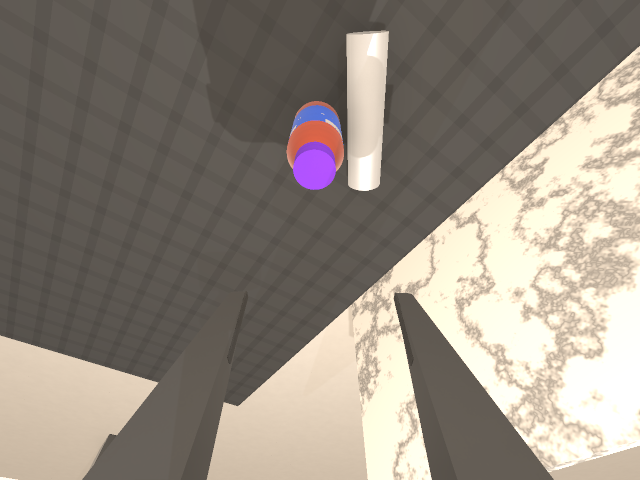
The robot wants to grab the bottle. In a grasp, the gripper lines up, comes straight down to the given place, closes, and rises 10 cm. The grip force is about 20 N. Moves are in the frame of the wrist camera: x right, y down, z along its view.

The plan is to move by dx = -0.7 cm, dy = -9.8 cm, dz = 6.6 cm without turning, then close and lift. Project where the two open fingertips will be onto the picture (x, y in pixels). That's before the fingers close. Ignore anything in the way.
(260, 132) and (359, 132)

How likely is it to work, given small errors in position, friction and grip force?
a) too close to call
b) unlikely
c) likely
b

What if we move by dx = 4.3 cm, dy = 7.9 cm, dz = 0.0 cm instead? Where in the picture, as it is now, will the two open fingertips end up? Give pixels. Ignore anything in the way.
(340, 465) and (487, 467)

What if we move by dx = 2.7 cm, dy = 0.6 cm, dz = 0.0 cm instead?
(305, 307) and (452, 308)

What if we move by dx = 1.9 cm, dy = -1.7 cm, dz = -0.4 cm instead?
(288, 256) and (439, 257)

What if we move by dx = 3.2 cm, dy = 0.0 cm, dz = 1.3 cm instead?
(317, 289) and (451, 290)
